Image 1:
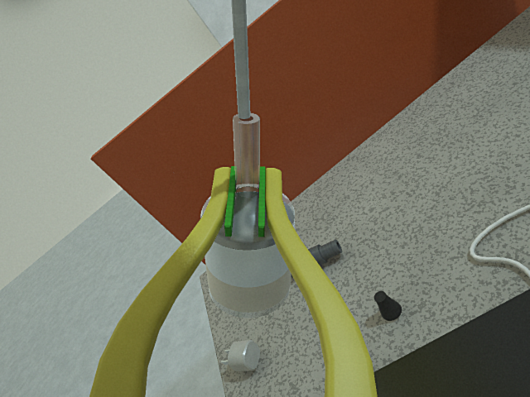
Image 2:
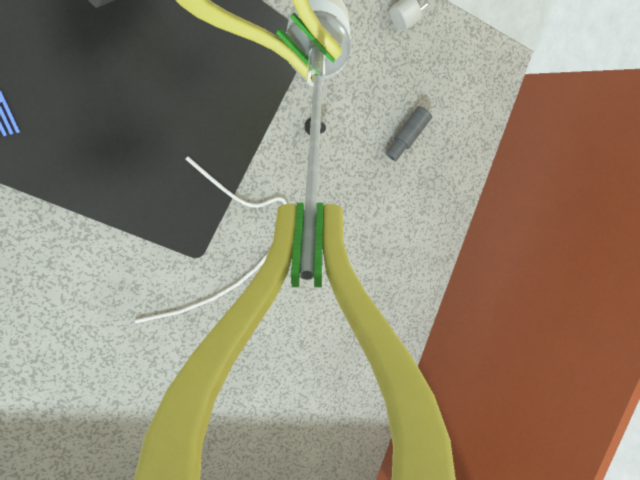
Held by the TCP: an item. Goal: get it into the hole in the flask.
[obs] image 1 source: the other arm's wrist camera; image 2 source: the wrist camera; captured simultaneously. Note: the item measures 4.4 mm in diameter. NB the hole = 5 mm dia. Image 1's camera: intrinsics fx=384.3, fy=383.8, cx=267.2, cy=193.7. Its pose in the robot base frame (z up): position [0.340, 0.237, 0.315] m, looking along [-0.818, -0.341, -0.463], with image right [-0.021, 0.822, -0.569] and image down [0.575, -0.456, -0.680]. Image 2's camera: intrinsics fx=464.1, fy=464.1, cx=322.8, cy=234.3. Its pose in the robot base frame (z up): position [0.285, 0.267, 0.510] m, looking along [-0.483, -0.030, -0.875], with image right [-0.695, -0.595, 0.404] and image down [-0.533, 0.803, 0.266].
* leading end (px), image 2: [318, 79]

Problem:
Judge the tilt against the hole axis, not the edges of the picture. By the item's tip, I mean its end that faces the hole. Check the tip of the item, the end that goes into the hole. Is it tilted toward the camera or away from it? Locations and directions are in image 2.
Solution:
Away from it

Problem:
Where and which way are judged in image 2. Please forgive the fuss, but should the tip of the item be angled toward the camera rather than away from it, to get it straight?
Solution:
Yes
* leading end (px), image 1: [244, 116]
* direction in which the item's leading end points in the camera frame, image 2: [0.01, -0.66, 0.75]

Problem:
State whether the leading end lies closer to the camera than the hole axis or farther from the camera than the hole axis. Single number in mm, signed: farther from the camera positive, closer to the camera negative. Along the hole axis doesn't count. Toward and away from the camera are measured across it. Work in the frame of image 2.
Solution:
0.2
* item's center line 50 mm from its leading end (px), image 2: [315, 125]
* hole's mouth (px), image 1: [246, 118]
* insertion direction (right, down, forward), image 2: [0.02, -0.68, 0.73]
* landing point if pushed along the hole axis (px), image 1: [244, 116]
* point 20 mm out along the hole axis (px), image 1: [245, 60]
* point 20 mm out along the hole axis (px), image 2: [314, 96]
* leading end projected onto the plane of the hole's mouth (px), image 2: [318, 79]

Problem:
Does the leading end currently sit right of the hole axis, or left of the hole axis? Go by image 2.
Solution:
right
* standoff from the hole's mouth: 0.2 mm
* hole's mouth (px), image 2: [315, 78]
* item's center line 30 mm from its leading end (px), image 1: [239, 26]

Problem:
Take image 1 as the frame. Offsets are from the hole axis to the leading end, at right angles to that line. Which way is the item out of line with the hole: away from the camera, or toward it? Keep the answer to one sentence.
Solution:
It is out of line away from the camera.

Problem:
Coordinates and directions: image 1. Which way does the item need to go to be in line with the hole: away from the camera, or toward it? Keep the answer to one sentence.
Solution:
It needs to go toward the camera.
